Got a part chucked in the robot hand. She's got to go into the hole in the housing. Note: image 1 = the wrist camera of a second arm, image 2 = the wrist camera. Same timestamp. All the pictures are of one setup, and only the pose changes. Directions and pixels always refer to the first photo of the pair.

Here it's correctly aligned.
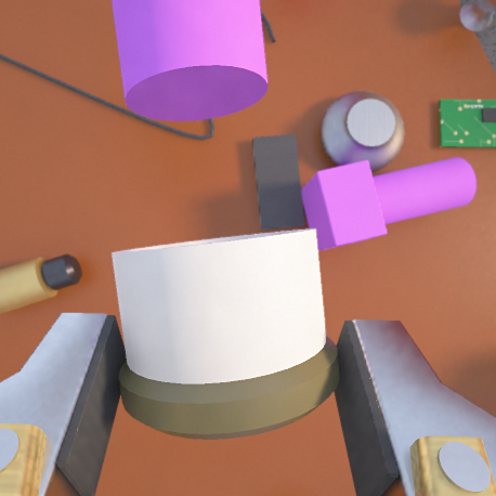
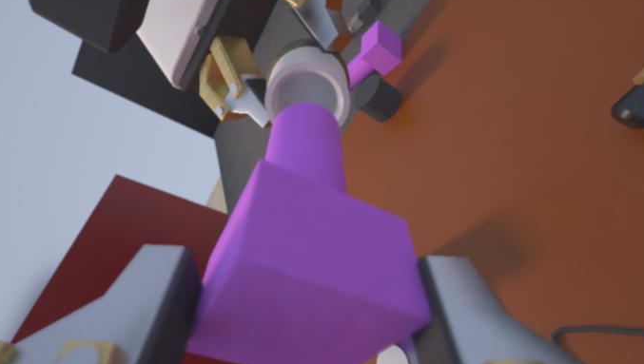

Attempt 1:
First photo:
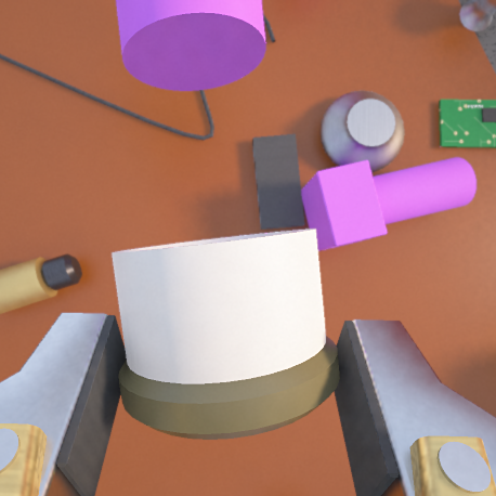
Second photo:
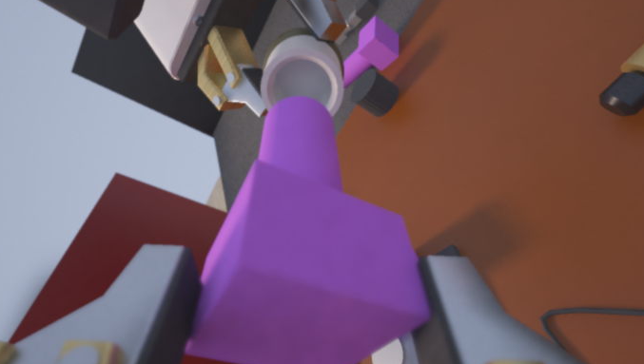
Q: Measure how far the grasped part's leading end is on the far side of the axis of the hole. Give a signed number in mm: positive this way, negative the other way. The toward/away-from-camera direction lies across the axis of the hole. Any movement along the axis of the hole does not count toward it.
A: +0.2
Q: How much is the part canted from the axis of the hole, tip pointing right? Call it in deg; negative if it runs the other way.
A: -1

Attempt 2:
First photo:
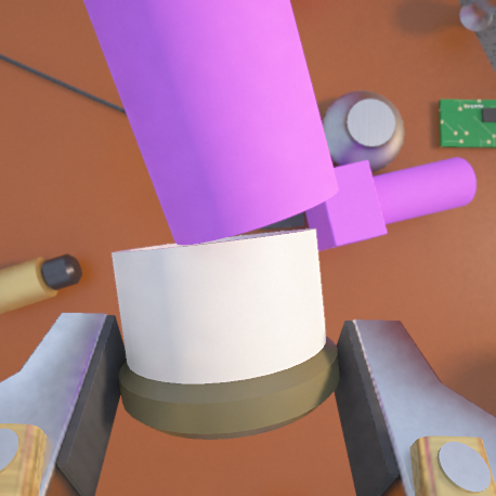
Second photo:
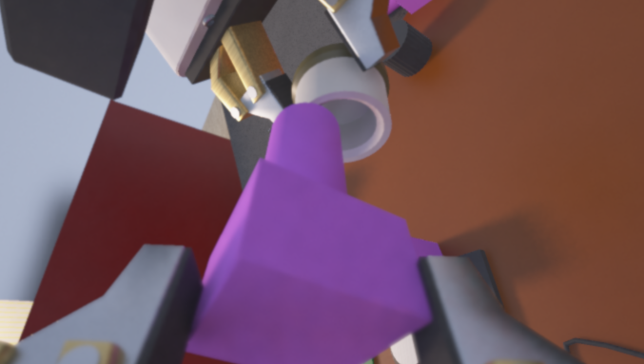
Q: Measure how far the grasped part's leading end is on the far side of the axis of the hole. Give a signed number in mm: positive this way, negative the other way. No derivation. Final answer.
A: -10.1
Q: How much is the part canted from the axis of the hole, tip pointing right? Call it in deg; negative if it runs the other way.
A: +12

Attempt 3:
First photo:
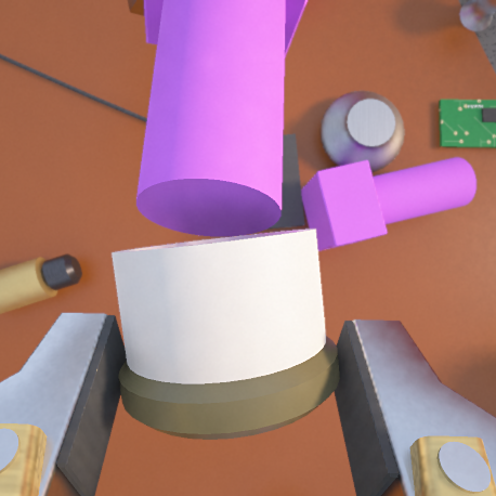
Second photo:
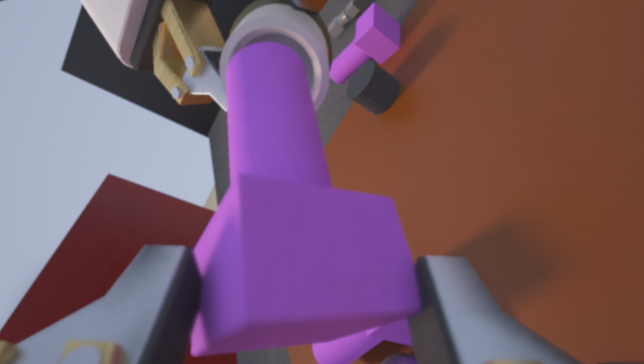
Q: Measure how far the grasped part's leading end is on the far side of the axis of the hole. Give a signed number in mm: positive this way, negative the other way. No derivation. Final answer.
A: -2.2
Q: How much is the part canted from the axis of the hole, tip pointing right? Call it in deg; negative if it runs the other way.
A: -10
